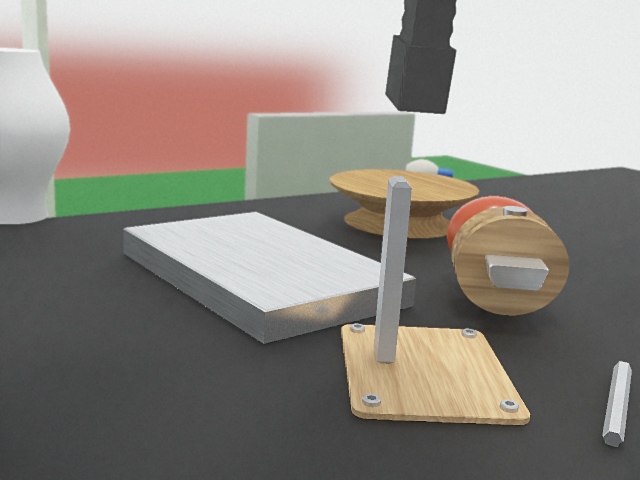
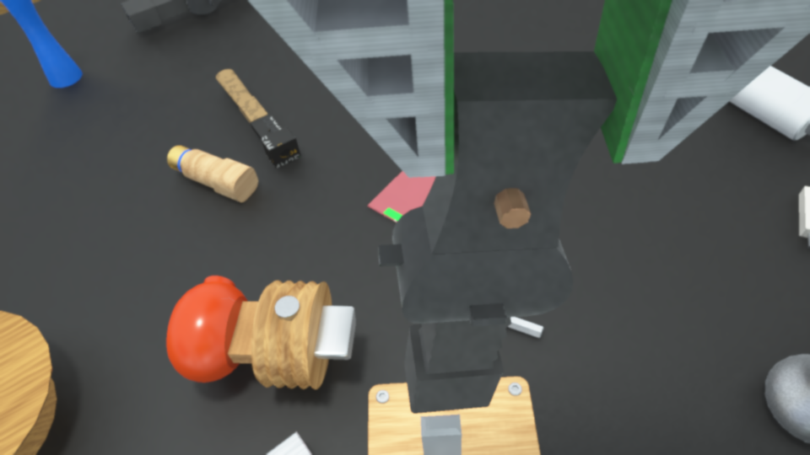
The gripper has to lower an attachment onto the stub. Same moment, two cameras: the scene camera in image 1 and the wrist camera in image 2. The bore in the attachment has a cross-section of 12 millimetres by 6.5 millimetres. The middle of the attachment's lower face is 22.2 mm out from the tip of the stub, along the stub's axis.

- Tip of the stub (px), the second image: x=440, y=423
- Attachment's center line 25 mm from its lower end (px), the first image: x=428, y=14

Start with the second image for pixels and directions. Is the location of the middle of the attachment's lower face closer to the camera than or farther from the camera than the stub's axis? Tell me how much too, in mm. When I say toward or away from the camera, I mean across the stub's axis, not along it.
Farther, 1.8 mm

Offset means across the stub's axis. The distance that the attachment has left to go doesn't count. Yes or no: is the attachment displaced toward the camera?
No
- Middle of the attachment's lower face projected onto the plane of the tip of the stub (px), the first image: x=407, y=180
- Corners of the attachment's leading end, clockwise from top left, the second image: x=403, y=361, x=478, y=355, x=490, y=407, x=410, y=414
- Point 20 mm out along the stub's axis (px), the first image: x=406, y=111
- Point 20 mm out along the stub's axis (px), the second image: x=439, y=394

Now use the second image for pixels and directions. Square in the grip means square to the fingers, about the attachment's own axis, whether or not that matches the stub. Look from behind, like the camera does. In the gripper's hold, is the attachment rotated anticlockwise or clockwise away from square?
It's rotated anticlockwise by 5.4 degrees.

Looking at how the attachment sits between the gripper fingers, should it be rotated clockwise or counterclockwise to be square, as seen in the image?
Clockwise
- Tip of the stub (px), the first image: x=400, y=179

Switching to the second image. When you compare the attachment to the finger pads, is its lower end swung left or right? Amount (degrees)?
Left, 7.9 deg

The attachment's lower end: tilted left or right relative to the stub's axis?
Left
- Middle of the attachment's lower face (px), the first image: x=414, y=104

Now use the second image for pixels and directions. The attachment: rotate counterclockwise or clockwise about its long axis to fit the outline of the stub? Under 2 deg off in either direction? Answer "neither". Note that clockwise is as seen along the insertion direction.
Clockwise
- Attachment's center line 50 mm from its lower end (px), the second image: x=479, y=260
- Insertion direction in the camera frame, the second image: [0.06, 0.62, 0.78]
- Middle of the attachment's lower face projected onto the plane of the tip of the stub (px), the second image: x=447, y=416
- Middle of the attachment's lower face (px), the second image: x=446, y=383

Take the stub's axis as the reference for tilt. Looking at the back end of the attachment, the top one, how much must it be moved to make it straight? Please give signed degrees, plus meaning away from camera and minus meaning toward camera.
-2.4°

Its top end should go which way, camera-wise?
Toward the camera.
